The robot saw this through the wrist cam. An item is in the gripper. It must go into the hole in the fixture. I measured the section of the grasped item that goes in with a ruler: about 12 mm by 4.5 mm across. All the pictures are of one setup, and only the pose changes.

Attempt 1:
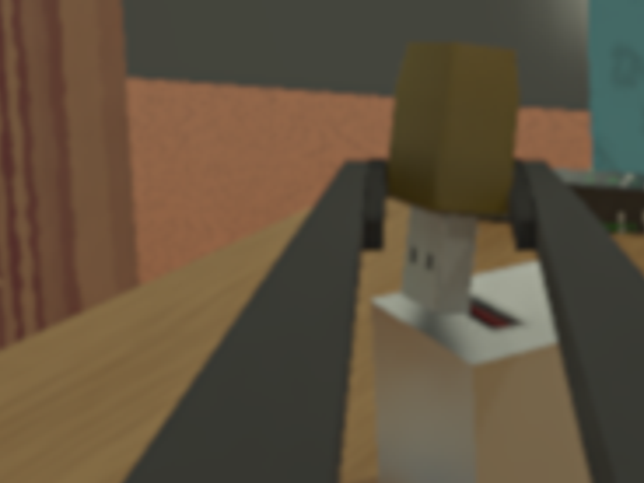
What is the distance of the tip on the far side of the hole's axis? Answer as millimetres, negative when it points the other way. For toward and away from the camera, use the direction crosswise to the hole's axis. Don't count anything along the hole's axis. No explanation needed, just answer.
-1.7
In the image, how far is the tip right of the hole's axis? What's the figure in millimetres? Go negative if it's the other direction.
-6.1
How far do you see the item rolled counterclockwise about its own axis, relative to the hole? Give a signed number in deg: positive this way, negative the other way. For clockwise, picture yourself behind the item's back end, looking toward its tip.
-8
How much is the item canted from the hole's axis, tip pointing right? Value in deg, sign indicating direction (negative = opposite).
-8
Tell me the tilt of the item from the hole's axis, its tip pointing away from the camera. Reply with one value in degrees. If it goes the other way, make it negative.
-11
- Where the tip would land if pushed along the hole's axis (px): [434, 319]
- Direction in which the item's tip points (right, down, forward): [-0.11, 0.99, -0.08]

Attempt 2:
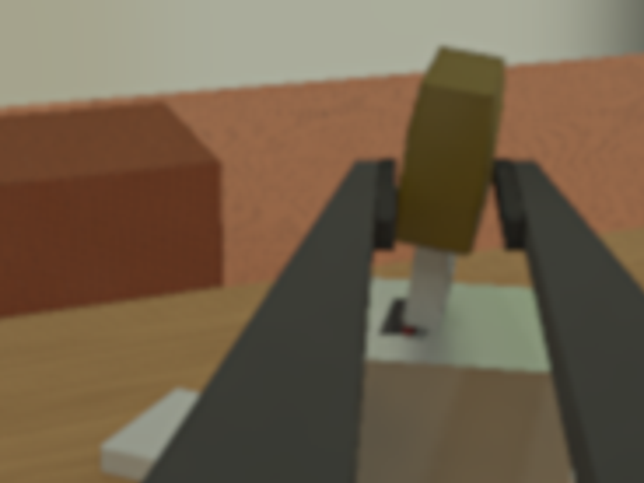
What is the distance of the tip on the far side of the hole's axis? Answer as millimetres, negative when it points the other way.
1.2
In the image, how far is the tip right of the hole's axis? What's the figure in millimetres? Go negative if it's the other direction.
3.1
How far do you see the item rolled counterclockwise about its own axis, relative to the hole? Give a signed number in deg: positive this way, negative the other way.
-1
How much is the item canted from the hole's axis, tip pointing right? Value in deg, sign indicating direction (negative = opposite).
-7
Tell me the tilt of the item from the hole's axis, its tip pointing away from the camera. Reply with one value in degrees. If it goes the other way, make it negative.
7
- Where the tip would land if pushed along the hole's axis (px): [428, 313]
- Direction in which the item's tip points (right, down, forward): [-0.13, 0.96, 0.26]

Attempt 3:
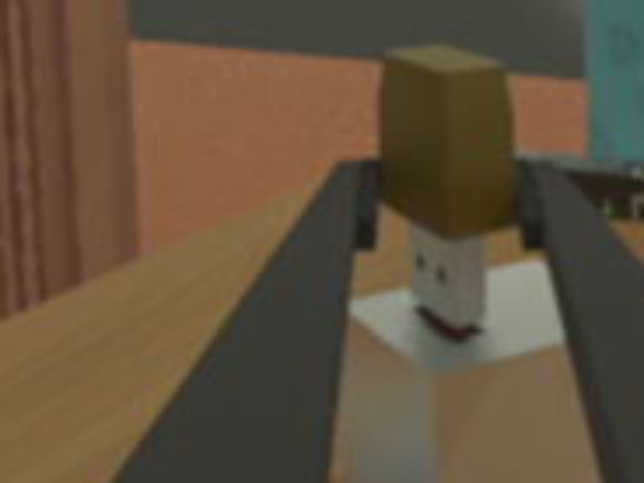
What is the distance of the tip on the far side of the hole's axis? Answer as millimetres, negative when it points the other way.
0.1
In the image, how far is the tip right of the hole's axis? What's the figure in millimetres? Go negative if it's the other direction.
-0.1
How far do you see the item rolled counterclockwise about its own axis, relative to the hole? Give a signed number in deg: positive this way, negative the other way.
0
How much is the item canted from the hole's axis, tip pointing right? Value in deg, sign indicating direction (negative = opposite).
0
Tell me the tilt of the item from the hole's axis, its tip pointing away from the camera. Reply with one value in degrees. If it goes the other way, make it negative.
0
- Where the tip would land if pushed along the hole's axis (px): [447, 320]
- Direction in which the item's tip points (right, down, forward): [0.02, 0.99, 0.14]

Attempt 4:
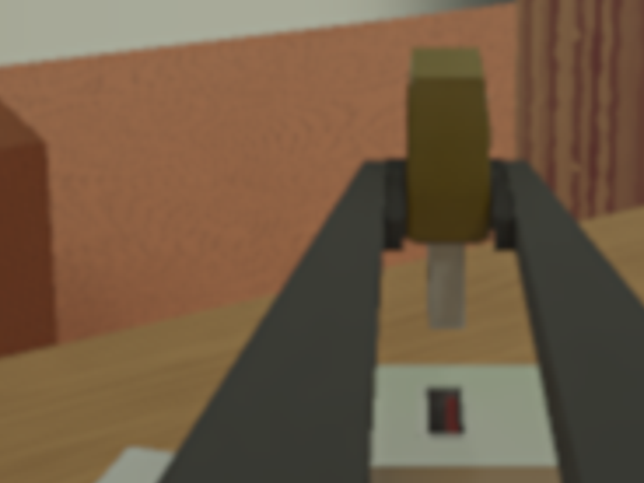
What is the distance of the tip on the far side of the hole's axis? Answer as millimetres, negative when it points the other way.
0.0
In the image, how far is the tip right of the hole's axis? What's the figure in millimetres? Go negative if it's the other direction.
0.0
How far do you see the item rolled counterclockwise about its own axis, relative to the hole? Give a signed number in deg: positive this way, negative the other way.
0
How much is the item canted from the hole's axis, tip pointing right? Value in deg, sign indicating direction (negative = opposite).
0
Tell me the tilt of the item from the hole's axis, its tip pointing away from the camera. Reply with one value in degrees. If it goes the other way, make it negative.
0
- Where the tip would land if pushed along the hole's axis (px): [444, 410]
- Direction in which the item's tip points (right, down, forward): [0.00, 0.98, 0.18]

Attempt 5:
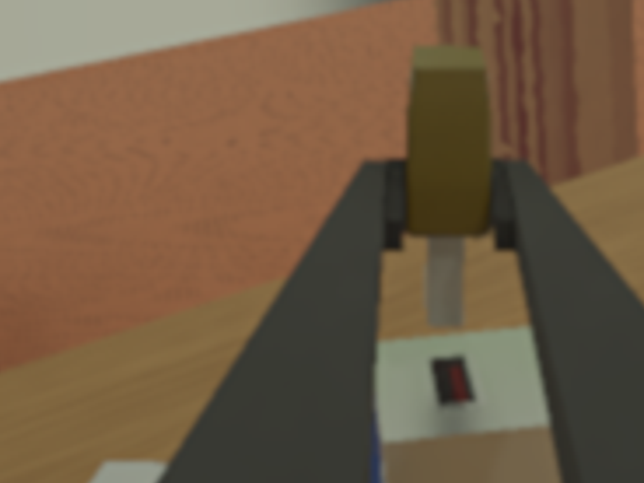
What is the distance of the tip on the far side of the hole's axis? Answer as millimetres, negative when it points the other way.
3.5
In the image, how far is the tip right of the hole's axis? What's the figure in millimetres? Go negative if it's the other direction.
-0.4
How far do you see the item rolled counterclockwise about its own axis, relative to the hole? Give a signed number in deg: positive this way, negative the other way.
-5
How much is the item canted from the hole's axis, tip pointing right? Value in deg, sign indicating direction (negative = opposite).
-5
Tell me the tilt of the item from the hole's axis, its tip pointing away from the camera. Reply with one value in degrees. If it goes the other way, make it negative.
-4
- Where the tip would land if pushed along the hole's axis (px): [447, 366]
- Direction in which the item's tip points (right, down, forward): [-0.01, 0.99, 0.13]

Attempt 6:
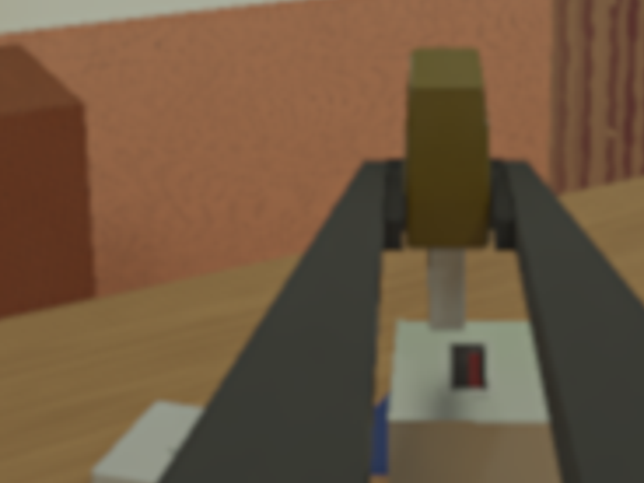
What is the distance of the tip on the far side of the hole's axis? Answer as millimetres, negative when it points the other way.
2.4
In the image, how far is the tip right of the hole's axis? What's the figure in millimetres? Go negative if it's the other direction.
-2.8
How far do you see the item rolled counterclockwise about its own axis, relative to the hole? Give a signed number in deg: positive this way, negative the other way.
2
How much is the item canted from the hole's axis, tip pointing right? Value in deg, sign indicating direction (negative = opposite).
0
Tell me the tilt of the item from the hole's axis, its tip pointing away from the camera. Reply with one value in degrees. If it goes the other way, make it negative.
2
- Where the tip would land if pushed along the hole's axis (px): [445, 356]
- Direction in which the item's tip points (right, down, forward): [0.00, 0.97, 0.25]

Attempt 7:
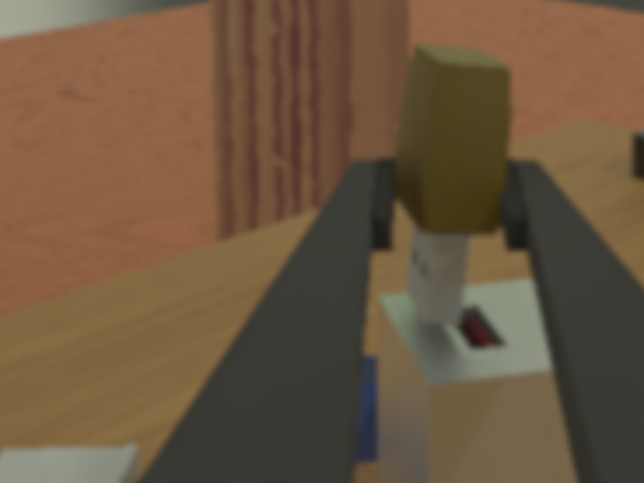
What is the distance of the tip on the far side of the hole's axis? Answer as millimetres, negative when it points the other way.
1.6
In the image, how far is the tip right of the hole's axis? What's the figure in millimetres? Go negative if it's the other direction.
-5.4
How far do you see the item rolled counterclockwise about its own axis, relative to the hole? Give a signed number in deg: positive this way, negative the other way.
-3
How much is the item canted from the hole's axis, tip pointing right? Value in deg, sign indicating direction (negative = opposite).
-6
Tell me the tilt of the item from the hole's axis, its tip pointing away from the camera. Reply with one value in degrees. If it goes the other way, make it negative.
-6
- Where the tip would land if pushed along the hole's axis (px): [431, 320]
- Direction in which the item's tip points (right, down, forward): [-0.11, 0.99, 0.08]

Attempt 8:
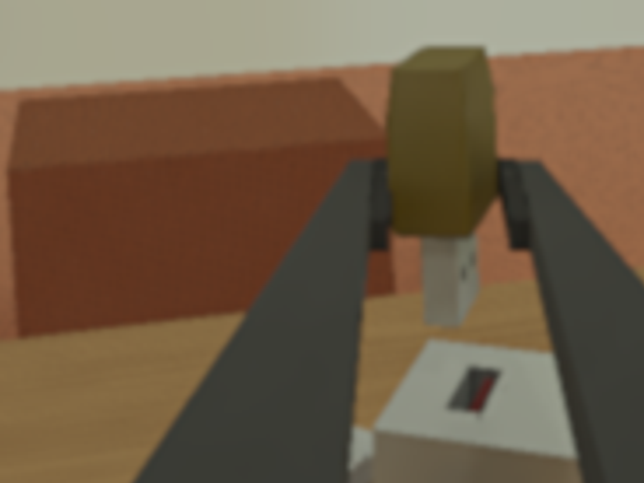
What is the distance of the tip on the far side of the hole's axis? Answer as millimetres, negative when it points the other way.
0.7
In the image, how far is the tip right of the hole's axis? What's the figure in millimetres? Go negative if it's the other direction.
-2.7
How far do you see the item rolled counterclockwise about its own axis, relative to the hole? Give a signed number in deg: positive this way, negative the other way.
2
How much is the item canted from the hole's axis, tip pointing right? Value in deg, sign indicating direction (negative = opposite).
2
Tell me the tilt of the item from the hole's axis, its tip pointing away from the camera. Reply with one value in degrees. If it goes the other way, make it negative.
-2
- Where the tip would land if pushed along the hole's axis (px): [453, 386]
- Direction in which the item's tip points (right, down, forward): [0.05, 0.99, 0.13]
